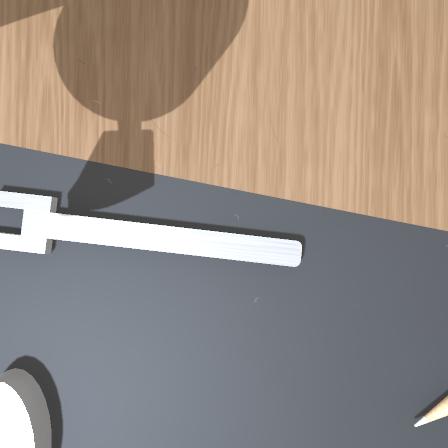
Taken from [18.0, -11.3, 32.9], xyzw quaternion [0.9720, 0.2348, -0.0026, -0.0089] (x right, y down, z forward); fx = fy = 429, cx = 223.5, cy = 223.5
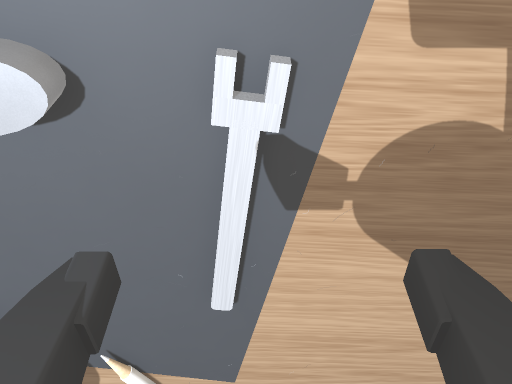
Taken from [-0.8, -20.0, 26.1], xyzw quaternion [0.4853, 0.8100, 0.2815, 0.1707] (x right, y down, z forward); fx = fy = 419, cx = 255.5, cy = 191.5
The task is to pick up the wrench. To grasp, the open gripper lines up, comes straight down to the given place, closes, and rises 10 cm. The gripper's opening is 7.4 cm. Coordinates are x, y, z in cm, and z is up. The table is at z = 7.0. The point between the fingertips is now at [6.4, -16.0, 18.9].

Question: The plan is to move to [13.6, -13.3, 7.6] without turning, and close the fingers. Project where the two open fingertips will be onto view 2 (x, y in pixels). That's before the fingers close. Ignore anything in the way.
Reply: [177, 209] and [305, 208]

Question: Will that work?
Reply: Yes.

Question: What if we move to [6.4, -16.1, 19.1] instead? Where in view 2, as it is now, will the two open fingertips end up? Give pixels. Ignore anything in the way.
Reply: [113, 275] and [408, 273]

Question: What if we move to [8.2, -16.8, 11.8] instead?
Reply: [130, 156] and [312, 154]
